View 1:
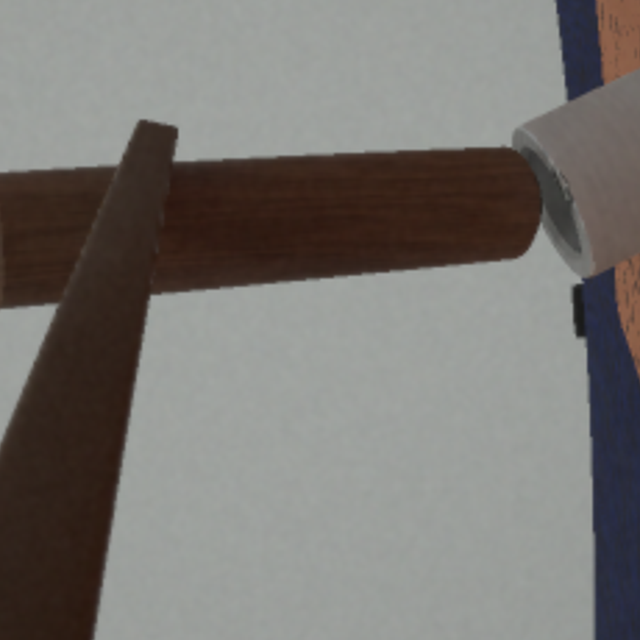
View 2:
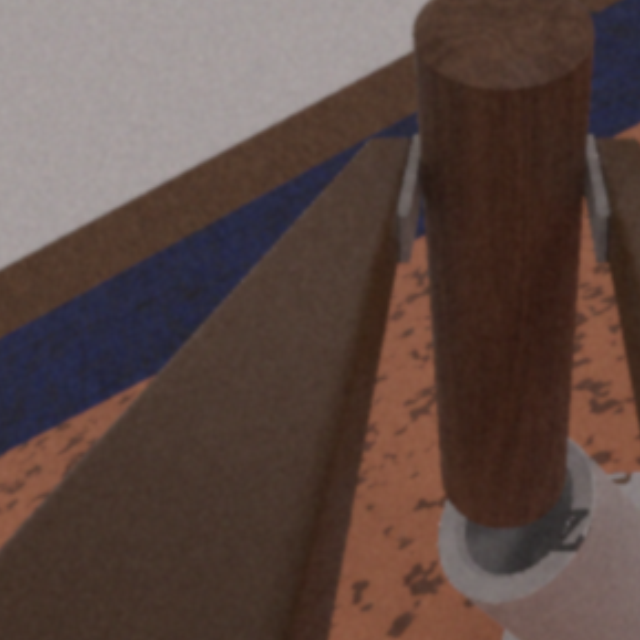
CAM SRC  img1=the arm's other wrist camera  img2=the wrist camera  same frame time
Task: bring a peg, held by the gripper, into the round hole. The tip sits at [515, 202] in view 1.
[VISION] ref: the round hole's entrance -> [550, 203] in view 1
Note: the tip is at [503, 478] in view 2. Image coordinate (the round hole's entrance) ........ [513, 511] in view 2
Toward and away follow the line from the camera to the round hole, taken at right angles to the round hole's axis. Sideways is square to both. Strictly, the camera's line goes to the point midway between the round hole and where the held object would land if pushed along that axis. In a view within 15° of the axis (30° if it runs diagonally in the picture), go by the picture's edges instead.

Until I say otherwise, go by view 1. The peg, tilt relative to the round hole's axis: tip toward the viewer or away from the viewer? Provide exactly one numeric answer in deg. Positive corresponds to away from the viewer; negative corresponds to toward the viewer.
26

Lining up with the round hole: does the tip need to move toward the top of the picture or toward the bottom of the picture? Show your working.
Tip at [515, 202], round hole at [550, 203]
Gap along the axis ≈ 5.3 mm
Pushed straight in, it lands at [542, 189]
Its miss has a component of 16.5 px toward the top of the picture
Scale that way ≈ 5.89 px/mm
Offset = 16.5 / 5.89 = 2.8 mm
So: down

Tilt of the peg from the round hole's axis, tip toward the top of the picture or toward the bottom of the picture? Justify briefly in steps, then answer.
Tip at [515, 202]
50 mm back along its center line: [242, 222]
If it were straight, that would be at [249, 329]
The difference has a component of 93.2 px toward the top of the picture
At about 6.3 px/mm, that's 93.2 / 6.3 = 14.8 mm
Its rear end leans asin(14.8 / 50) = 17° that way, so its tip points toward the bottom of the picture
So: down
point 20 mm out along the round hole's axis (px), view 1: [446, 254]
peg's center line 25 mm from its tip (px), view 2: [503, 382]
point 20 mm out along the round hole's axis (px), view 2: [443, 447]
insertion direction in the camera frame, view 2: [0.51, 0.65, 0.56]
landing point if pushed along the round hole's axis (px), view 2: [520, 495]
